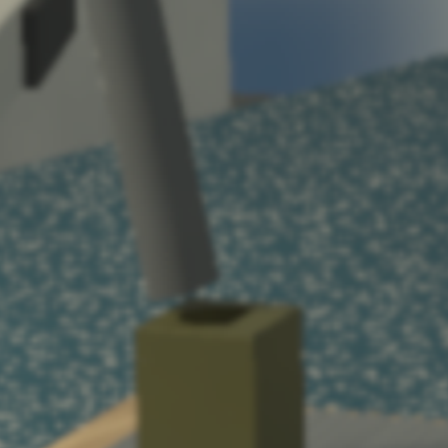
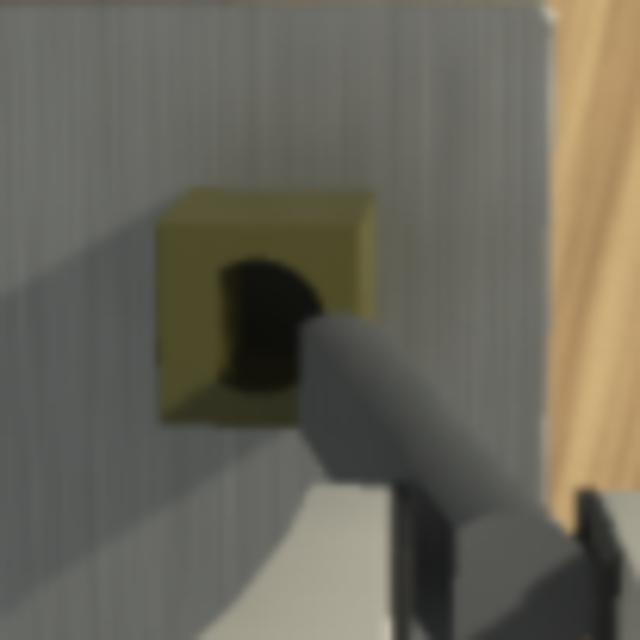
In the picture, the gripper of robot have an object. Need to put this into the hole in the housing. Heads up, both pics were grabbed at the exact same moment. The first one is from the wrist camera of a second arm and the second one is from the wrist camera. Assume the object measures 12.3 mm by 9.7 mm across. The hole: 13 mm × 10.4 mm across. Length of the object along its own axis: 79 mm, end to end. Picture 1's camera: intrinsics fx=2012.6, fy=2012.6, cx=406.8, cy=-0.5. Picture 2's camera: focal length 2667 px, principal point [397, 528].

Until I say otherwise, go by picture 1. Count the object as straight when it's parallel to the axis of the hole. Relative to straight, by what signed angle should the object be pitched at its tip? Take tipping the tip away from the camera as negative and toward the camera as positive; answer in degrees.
-5°

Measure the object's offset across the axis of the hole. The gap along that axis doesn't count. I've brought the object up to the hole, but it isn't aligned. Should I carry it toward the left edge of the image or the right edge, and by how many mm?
The right edge, 5.0 mm

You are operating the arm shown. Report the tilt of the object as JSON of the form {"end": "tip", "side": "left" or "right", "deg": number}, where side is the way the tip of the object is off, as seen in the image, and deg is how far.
{"end": "tip", "side": "right", "deg": 11}

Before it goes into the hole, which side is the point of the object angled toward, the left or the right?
It's angled toward the right.

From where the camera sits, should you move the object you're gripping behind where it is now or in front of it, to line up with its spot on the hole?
In front

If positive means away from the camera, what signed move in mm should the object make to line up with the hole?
-7.1 mm

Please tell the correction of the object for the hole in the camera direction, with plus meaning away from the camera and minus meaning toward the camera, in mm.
-7.1 mm
